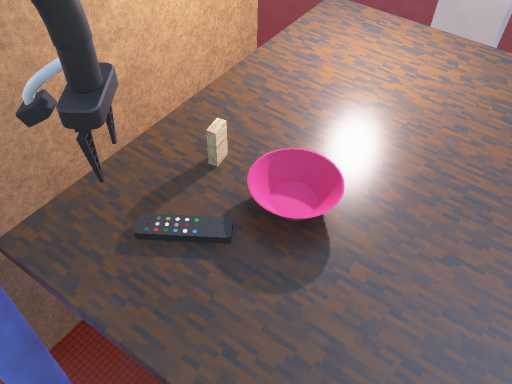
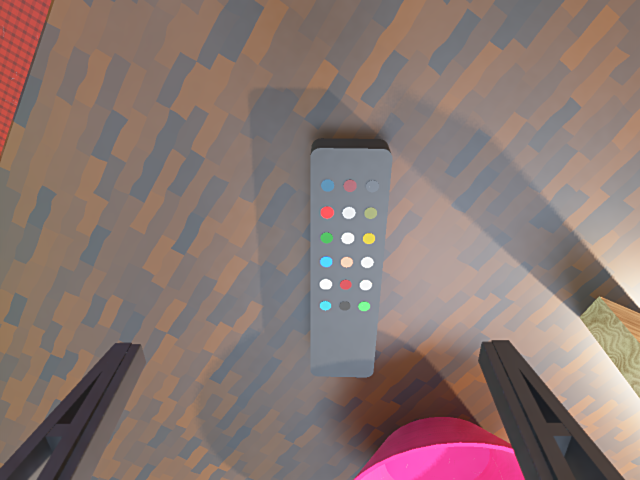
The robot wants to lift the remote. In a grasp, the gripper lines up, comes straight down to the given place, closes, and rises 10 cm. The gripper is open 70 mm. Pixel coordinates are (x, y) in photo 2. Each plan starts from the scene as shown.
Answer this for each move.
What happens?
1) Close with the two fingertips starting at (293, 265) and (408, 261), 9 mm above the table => It's held firmly, and lifts cleanly.
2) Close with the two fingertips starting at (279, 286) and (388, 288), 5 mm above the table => It's held firmly, and lifts cleanly.
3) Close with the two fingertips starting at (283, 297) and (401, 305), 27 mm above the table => The fingers miss it, and close on air.
